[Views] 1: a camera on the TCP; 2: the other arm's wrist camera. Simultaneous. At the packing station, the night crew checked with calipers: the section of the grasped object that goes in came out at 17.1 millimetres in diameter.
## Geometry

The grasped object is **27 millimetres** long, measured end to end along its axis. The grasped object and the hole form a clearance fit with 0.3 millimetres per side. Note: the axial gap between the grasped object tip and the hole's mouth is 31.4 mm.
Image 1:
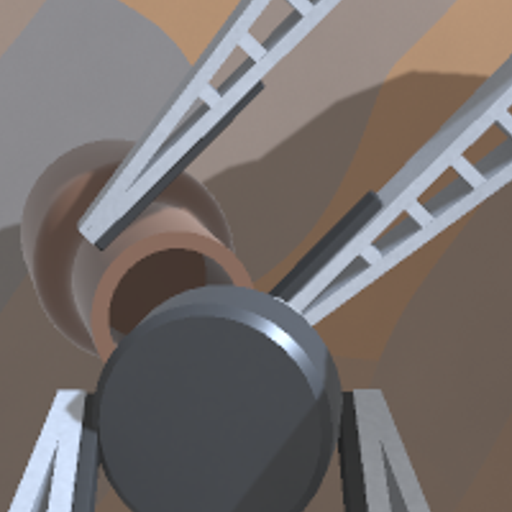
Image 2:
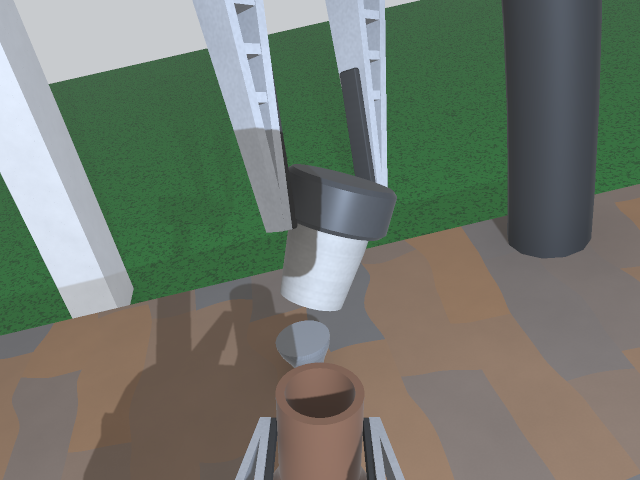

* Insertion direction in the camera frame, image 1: [-0.21, 0.00, 0.98]
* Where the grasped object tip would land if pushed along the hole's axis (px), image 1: [208, 299]
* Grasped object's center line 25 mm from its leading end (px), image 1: [213, 421]
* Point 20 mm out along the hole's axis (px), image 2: [319, 327]
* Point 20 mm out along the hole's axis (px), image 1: [201, 350]
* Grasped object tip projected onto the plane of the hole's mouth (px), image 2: [312, 404]
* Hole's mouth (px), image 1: [175, 315]
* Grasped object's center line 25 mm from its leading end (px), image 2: [340, 188]
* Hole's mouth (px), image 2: [319, 391]
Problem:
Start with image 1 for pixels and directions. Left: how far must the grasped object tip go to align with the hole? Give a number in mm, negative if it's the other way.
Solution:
4.5
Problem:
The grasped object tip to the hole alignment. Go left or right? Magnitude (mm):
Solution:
Left, 4.5 mm
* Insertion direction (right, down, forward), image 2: [0.00, 0.87, 0.49]
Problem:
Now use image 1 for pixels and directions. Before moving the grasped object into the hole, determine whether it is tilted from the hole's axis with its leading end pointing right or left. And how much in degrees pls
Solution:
Right, 22°
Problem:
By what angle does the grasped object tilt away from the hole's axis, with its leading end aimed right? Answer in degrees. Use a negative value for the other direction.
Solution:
22
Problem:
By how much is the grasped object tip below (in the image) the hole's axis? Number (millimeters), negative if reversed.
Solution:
-1.9
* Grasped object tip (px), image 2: [311, 298]
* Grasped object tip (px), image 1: [257, 355]
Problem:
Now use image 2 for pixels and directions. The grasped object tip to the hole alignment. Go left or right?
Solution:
Right
